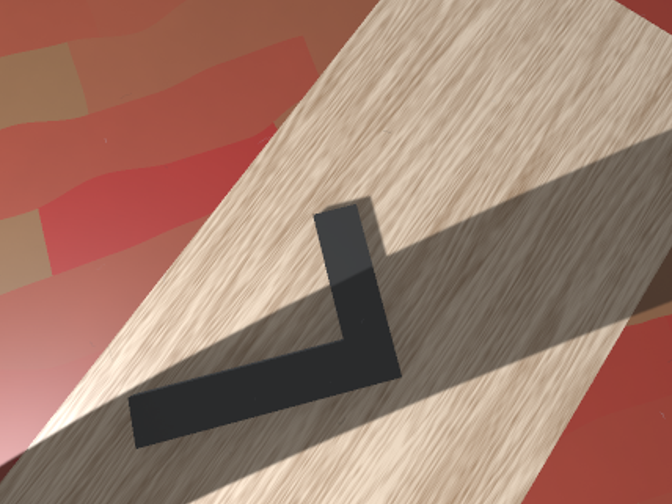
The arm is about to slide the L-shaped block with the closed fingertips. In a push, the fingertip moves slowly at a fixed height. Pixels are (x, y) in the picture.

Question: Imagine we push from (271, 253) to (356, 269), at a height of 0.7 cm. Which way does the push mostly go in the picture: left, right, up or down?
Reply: right

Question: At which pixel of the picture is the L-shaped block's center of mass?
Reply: (294, 346)

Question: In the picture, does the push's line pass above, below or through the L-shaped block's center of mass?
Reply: Above it

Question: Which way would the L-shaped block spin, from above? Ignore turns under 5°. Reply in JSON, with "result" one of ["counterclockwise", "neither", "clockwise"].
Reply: {"result": "clockwise"}
